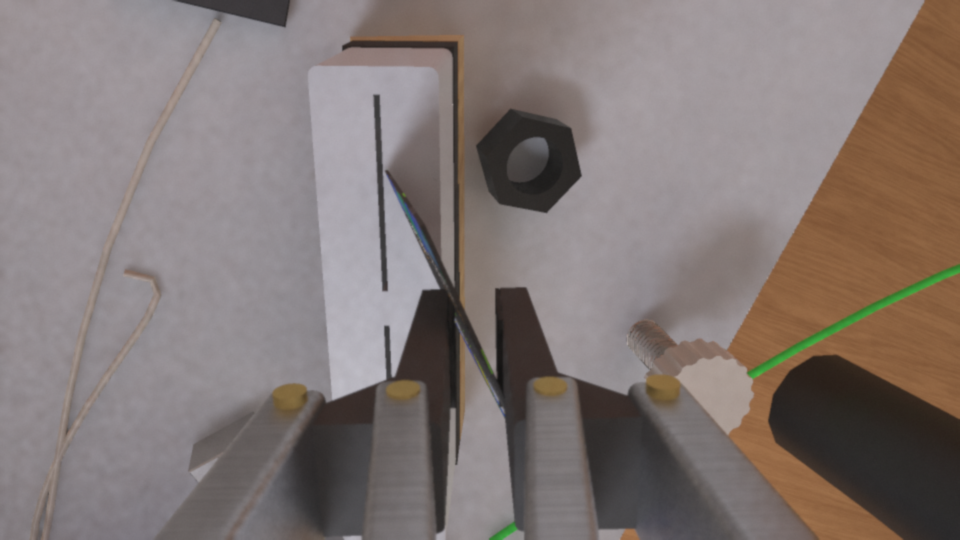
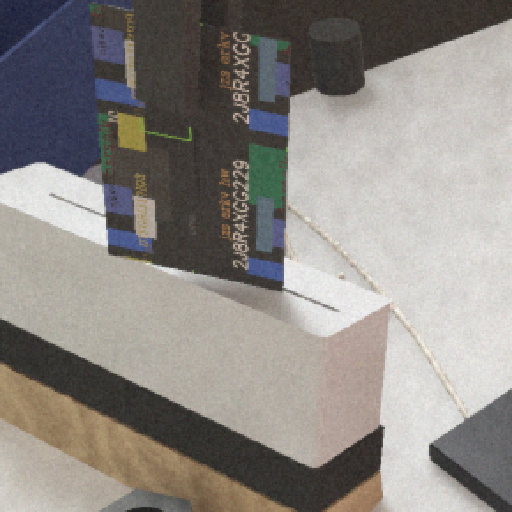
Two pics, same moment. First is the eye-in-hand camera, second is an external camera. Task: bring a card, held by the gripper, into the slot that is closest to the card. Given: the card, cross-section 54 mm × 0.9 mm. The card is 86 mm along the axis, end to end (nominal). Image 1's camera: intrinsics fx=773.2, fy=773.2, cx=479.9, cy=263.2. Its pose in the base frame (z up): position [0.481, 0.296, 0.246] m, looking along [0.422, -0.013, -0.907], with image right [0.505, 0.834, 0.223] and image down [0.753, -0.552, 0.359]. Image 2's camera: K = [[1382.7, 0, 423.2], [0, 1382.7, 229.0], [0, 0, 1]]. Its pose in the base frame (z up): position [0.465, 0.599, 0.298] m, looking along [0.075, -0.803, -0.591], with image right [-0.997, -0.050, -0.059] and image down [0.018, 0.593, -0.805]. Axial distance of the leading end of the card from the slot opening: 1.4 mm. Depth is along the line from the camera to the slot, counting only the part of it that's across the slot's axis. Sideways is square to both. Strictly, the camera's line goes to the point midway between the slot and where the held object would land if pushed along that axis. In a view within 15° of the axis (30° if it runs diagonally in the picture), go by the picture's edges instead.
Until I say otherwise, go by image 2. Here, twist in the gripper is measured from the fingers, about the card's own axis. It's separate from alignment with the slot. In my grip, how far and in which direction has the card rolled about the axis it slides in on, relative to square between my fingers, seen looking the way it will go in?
22° counterclockwise

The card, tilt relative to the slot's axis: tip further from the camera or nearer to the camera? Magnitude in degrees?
further, 16 degrees

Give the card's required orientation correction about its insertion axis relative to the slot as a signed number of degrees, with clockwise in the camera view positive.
23°

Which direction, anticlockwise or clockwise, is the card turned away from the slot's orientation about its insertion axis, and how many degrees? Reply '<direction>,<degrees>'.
anticlockwise,23

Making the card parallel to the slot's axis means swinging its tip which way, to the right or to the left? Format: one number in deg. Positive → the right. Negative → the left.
-2

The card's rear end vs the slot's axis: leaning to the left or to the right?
left

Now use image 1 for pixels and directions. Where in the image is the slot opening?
x=381, y=197

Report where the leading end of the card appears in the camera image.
x=427, y=259

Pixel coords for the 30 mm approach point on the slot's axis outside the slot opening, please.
x=359, y=234

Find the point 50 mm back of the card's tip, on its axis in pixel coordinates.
x=456, y=309

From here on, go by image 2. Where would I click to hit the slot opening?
x=266, y=282

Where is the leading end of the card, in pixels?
x=195, y=272

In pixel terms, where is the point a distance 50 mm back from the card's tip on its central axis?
x=192, y=135

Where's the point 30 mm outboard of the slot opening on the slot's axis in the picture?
x=271, y=188

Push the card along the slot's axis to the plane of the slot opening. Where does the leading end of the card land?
x=195, y=277

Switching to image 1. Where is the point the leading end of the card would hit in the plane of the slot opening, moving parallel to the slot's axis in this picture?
x=428, y=257

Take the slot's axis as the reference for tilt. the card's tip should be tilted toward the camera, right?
yes

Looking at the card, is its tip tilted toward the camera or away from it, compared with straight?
away
